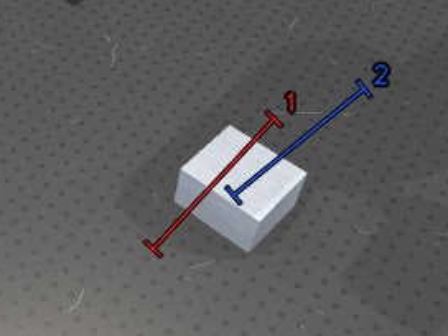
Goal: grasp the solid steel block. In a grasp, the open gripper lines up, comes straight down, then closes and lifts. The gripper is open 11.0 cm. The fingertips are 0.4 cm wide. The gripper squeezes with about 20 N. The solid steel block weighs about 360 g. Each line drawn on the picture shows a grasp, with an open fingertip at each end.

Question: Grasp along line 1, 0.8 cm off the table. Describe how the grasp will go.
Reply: It's held firmly, and lifts cleanly.
